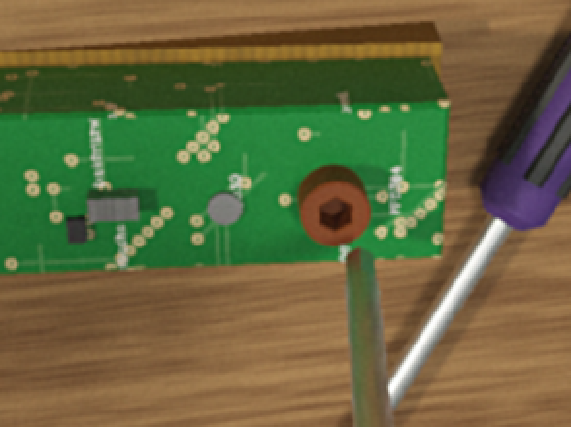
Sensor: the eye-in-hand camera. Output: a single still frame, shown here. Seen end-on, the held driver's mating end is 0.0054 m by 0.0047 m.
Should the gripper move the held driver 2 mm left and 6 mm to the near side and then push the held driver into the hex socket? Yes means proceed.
No. Tilt the held driver's tail end 4° right and 4° to the far side, pivoting on its tip. Then make that move, and push it straight in.
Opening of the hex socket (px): [336, 215]
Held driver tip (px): [359, 261]
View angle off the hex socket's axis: 26°
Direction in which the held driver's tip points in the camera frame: [-0.03, -0.51, 0.86]
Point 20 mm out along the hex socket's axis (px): [349, 269]
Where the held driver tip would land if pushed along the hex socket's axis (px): [355, 244]
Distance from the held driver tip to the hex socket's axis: 6 mm
